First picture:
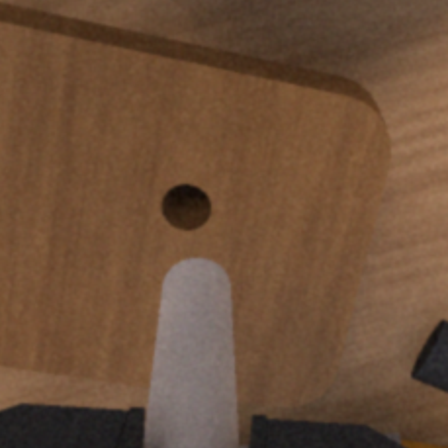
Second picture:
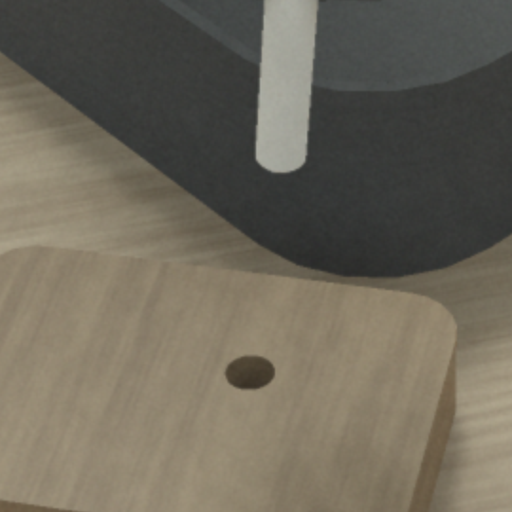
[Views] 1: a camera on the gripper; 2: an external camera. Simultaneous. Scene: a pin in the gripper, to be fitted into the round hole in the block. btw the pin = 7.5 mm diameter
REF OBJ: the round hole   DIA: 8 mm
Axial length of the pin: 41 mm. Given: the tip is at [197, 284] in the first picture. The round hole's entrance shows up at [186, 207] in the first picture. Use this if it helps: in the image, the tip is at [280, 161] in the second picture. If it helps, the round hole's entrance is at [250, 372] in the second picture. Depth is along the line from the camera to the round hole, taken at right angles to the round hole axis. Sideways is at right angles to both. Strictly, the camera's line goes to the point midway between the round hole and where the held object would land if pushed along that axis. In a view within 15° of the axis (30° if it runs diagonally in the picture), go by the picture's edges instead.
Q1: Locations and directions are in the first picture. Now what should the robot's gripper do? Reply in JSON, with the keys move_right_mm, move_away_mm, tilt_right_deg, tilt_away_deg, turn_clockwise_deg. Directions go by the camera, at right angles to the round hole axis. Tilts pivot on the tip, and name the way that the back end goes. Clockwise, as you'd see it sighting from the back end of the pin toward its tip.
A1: {"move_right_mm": -4.4, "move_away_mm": 6.7, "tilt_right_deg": -6, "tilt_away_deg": 1, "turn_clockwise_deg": 0}
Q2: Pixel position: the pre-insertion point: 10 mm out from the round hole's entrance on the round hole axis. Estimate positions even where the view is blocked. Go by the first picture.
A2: [177, 230]
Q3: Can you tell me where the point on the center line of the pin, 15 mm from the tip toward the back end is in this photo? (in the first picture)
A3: [194, 353]
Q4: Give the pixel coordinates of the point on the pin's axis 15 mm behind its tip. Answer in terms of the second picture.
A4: [285, 82]
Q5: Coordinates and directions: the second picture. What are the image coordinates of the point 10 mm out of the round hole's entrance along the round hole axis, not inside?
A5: [246, 326]
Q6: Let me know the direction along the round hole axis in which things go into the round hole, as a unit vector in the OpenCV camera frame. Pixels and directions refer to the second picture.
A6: [0.05, 0.72, 0.69]
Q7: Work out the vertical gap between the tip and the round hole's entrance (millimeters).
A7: 39.2
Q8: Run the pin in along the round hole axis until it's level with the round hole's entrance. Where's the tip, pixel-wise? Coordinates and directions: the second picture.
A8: [290, 350]
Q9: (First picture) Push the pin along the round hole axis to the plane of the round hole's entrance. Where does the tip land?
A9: [225, 178]
